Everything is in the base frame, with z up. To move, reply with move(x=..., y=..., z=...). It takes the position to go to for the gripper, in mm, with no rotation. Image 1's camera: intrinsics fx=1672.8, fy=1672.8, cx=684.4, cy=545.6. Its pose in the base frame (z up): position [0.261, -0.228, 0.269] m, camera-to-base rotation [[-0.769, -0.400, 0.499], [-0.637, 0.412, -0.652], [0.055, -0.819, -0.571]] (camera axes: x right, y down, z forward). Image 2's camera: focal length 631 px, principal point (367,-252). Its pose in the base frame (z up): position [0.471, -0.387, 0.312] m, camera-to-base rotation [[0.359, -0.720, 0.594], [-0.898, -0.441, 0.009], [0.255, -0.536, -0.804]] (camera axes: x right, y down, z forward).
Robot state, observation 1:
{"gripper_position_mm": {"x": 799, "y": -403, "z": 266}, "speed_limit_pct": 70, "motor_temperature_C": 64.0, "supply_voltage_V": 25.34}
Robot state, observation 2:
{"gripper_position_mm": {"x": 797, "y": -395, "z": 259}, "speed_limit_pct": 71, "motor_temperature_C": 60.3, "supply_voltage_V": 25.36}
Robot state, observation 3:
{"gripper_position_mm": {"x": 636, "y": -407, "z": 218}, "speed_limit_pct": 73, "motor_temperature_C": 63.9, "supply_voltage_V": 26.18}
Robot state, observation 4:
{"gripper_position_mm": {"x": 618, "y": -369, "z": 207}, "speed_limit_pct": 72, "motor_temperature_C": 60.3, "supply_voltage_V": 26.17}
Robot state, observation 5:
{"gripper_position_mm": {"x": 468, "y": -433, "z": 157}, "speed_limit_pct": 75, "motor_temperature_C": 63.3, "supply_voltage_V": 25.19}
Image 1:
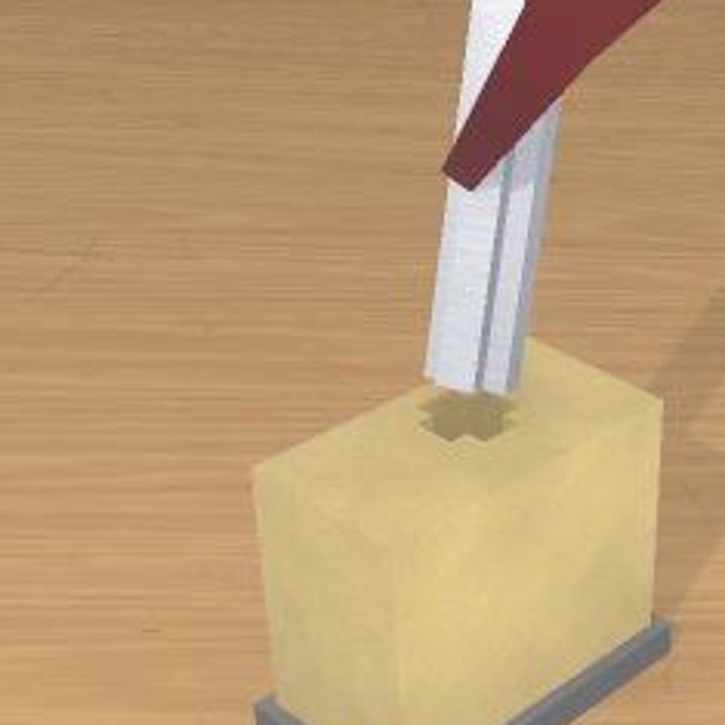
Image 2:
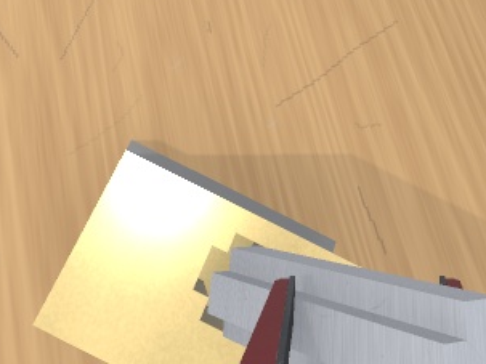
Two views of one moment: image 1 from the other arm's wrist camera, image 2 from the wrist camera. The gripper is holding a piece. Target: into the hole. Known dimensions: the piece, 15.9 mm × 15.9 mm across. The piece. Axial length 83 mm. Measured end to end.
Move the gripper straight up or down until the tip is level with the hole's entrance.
move(x=468, y=-433, z=151)
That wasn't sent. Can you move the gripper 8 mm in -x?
move(x=460, y=-433, z=157)
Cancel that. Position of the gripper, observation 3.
{"x": 636, "y": -407, "z": 218}
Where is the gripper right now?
{"x": 468, "y": -433, "z": 157}
